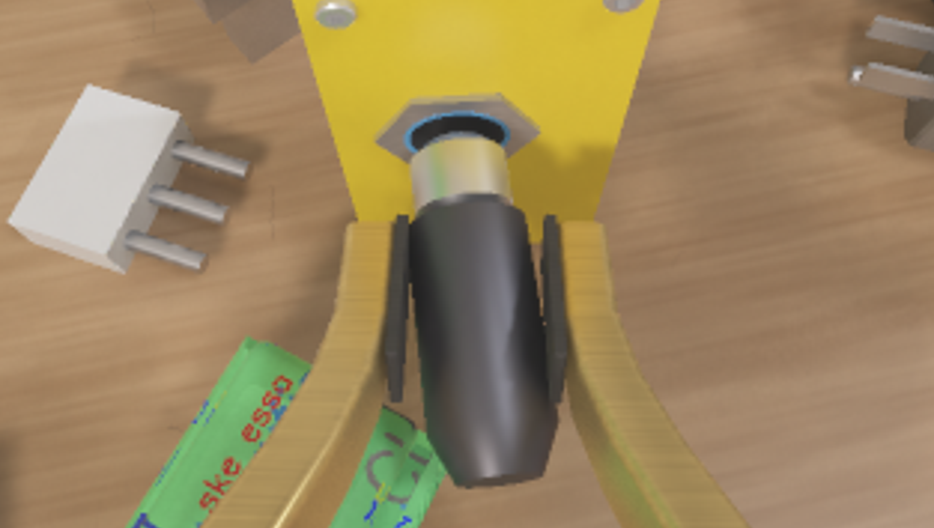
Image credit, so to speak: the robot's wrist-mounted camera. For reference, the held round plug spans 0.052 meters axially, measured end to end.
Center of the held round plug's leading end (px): (455,148)
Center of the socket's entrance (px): (457,137)
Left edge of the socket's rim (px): (409,140)
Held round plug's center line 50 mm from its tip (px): (497,463)
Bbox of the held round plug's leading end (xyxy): [422, 132, 488, 162]
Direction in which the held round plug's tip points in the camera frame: [-0.11, -0.89, 0.44]
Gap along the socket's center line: 4.5 mm
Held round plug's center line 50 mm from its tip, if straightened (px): (474,465)
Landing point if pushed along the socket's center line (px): (454,123)
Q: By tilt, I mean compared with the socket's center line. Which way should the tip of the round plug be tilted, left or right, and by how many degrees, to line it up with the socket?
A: Right, 4 degrees
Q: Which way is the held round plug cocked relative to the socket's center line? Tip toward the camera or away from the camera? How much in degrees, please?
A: 0°
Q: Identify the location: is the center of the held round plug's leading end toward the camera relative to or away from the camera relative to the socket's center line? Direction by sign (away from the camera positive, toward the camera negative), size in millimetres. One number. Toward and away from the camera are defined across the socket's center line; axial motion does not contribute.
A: -5.2
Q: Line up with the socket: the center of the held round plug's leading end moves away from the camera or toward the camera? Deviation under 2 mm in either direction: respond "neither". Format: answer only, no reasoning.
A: Away
